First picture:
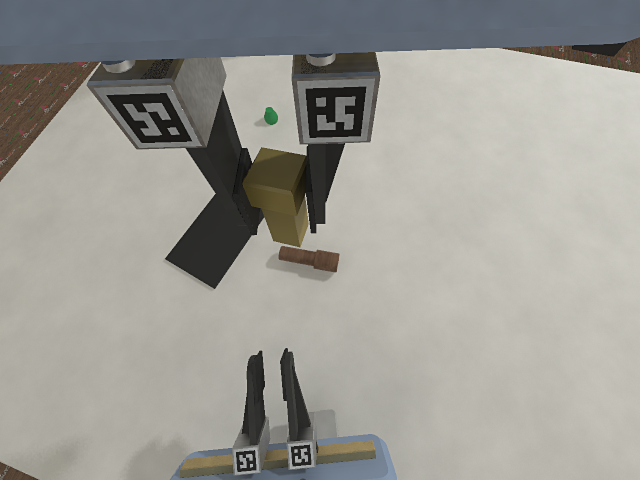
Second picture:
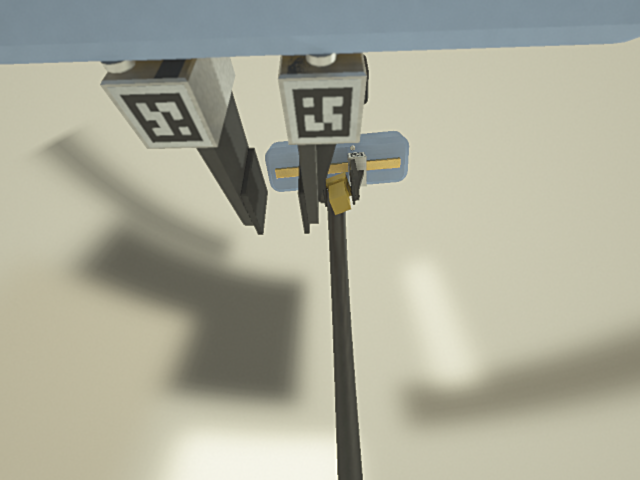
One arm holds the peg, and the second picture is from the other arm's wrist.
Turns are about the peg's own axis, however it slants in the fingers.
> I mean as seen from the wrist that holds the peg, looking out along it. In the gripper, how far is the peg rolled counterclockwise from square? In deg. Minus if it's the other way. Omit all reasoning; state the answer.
-16
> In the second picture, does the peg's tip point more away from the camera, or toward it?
toward
